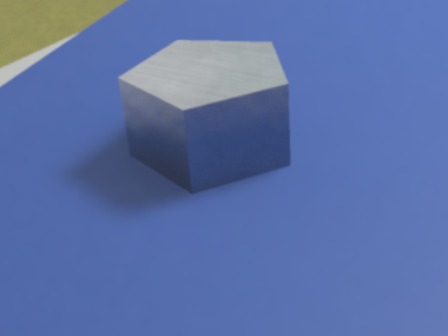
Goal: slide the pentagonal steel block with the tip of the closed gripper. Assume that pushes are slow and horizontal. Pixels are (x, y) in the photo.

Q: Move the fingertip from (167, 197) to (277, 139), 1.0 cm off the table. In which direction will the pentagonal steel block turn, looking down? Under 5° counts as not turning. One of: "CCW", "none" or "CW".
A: CCW
